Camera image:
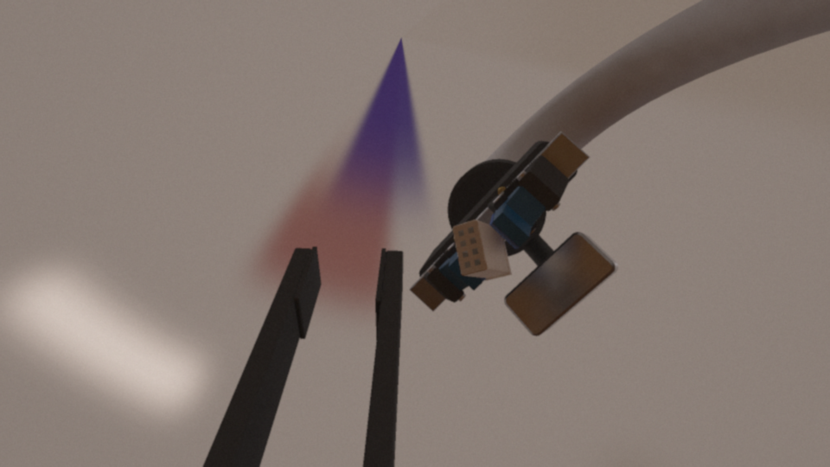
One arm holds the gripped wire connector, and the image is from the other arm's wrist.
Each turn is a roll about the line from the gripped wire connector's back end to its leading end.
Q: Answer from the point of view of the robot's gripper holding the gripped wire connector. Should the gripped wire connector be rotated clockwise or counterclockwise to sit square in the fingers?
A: clockwise
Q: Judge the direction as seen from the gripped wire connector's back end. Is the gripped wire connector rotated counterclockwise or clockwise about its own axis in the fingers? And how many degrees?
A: counterclockwise, 29°
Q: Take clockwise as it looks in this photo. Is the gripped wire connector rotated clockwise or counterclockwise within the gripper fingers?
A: clockwise
